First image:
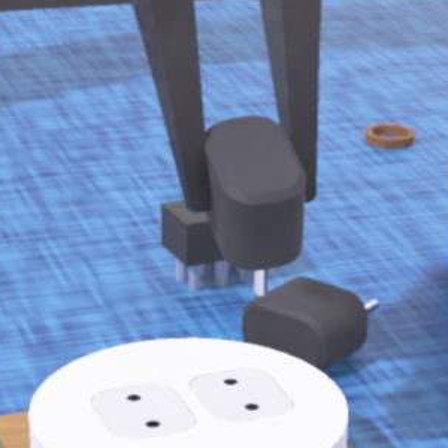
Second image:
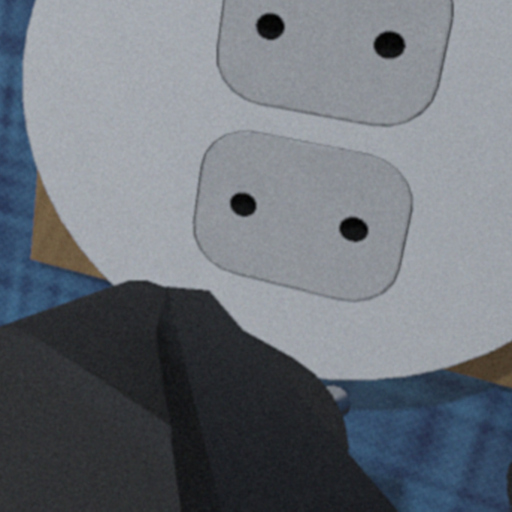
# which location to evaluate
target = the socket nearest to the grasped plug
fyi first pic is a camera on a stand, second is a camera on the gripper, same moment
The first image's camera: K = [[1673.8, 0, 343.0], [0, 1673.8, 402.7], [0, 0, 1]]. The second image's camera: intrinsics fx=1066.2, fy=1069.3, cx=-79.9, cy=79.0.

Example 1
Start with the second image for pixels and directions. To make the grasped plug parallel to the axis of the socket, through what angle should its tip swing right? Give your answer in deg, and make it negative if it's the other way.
-21

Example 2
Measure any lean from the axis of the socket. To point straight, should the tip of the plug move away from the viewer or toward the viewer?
toward

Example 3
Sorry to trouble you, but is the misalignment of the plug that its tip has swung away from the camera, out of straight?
Yes

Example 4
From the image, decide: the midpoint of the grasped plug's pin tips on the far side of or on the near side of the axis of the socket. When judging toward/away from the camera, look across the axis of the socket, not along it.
far side

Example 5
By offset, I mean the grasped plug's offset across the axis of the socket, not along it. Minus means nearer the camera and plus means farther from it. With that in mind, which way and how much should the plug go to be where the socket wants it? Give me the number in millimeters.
-4 mm

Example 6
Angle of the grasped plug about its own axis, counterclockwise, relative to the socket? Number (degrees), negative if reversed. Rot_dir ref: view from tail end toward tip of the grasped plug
-5

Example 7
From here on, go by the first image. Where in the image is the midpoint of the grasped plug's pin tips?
(251, 271)

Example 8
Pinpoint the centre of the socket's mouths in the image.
(241, 394)

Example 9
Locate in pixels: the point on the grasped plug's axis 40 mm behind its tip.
(253, 177)

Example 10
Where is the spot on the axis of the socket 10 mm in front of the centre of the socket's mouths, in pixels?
(241, 367)

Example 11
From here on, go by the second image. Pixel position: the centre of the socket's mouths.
(297, 216)

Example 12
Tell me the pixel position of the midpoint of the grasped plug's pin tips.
(275, 365)

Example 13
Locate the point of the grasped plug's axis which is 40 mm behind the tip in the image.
(112, 454)

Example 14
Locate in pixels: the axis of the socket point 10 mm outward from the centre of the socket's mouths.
(288, 240)

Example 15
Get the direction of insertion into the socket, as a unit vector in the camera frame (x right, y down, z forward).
[0.45, -0.29, 0.85]

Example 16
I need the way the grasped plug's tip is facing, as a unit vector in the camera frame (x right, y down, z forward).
[0.72, -0.08, 0.69]

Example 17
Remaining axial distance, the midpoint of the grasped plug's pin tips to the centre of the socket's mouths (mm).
42 mm

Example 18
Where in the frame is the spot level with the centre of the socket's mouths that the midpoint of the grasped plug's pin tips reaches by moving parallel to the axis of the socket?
(314, 243)

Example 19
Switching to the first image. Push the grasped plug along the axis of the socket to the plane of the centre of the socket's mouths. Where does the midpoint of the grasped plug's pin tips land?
(249, 387)
